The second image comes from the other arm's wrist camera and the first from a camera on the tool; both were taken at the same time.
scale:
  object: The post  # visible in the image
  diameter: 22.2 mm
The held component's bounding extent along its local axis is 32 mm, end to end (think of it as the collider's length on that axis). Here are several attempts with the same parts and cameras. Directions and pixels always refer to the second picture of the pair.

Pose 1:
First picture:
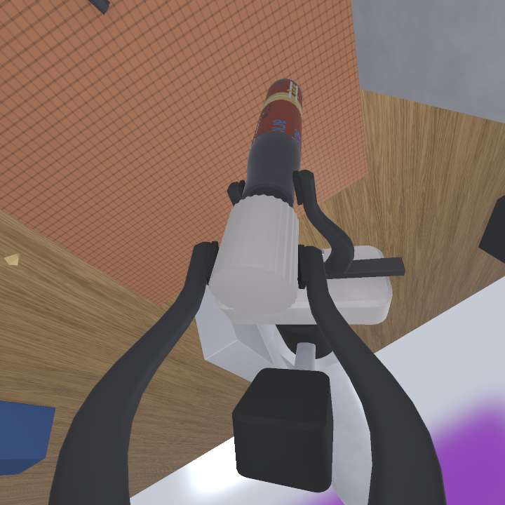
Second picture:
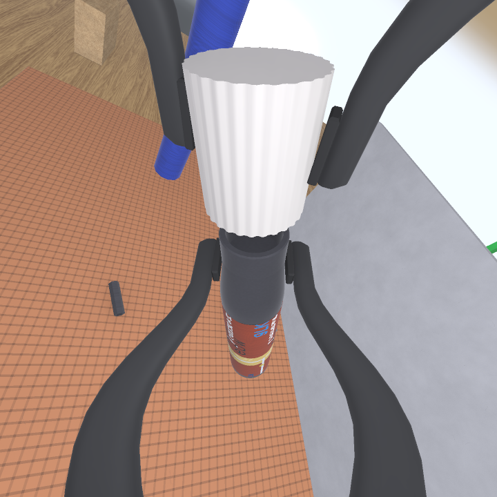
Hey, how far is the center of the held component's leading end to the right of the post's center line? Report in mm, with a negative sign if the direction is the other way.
-0.3
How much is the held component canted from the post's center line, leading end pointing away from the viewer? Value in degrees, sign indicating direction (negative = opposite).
0
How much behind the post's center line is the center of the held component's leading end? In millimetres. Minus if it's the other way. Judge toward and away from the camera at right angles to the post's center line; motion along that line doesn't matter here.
0.0
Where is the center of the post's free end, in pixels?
(254, 230)
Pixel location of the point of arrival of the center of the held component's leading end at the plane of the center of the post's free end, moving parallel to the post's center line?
(253, 230)

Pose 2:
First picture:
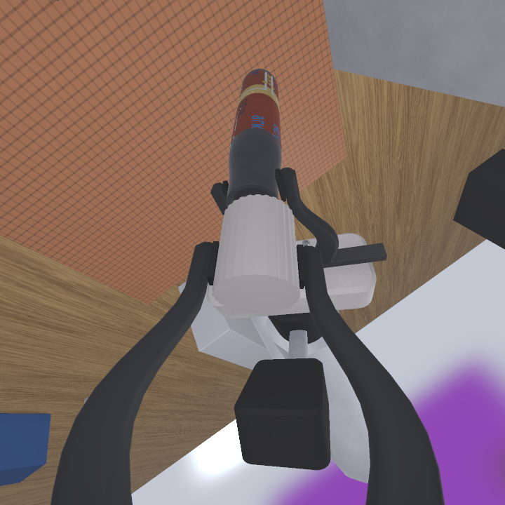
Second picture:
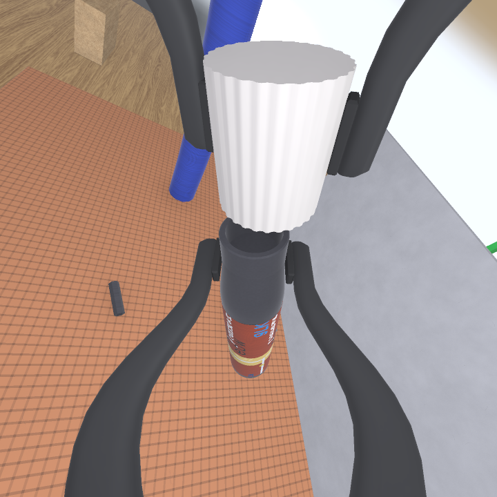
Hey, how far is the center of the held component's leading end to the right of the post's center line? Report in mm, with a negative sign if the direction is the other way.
+3.5
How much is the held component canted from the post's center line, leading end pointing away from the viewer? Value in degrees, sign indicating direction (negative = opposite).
+2
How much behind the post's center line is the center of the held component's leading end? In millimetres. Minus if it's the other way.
+1.6
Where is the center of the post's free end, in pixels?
(254, 230)
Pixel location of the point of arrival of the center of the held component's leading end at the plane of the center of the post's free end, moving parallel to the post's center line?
(265, 227)

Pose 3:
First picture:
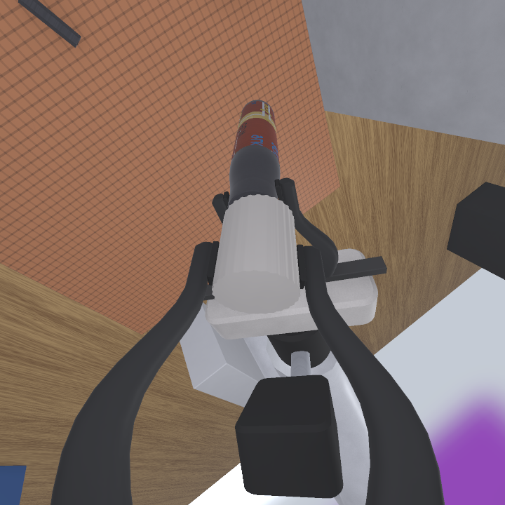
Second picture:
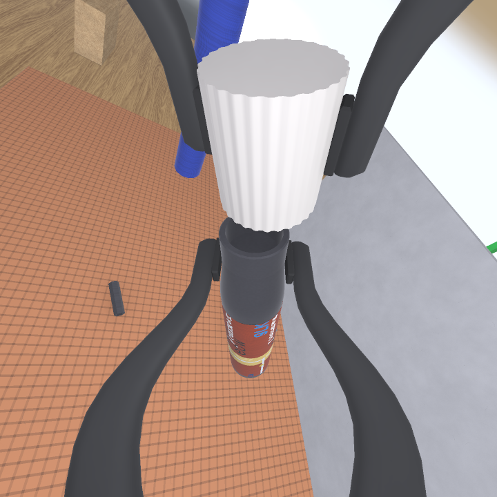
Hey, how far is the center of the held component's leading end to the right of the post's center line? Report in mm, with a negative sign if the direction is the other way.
+3.5
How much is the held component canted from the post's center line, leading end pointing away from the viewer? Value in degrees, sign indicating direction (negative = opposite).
+6
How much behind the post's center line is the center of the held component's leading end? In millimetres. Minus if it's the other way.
+3.2
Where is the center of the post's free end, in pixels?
(254, 230)
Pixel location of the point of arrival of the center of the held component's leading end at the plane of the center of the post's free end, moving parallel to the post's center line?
(265, 224)

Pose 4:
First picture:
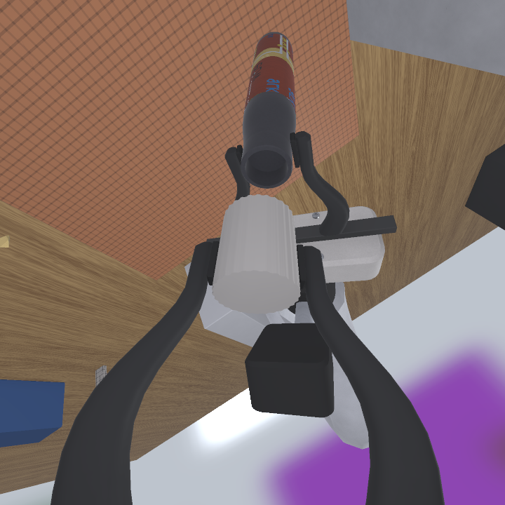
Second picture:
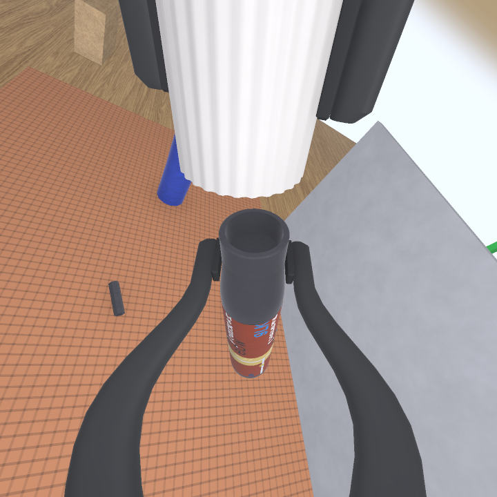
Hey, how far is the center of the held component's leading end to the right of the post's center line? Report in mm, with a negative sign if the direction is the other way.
-3.2
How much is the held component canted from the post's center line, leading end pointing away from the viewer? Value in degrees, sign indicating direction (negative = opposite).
-4
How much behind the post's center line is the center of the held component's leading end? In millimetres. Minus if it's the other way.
-4.4
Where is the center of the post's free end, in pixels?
(254, 230)
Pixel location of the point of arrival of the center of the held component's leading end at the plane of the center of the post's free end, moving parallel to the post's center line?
(243, 240)

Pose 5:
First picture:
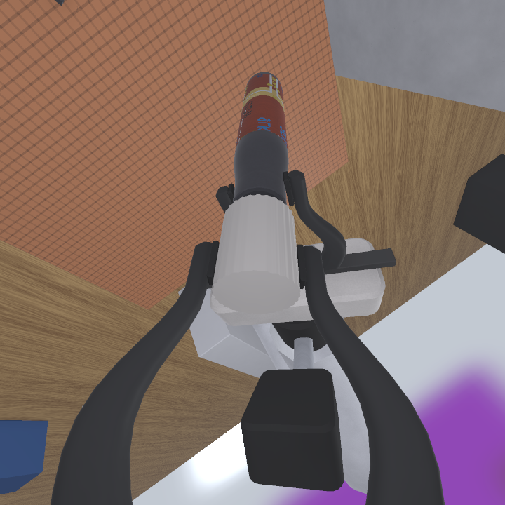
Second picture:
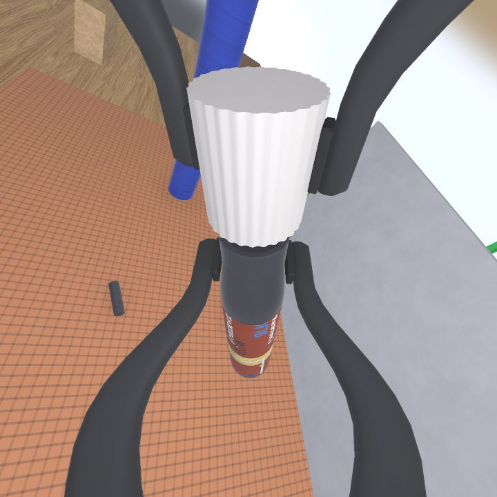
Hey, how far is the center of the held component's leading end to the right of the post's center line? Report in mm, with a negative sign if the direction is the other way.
-0.1
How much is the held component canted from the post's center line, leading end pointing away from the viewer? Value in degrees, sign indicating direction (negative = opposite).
0
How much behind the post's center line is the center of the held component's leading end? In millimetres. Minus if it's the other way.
0.0
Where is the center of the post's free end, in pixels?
(254, 230)
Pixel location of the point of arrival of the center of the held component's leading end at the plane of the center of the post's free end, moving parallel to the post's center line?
(254, 230)

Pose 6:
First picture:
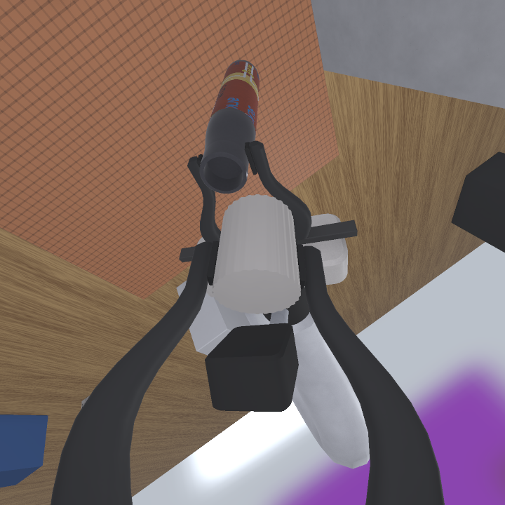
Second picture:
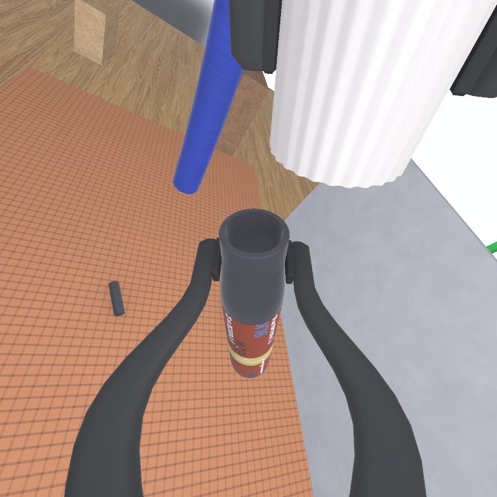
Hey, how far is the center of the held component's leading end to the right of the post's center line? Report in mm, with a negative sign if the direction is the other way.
+16.6
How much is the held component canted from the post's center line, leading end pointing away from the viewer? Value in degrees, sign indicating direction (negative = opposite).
-1
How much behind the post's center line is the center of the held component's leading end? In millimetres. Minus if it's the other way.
-2.8
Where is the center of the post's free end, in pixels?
(254, 230)
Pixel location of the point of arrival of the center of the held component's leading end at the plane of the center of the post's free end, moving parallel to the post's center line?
(307, 245)
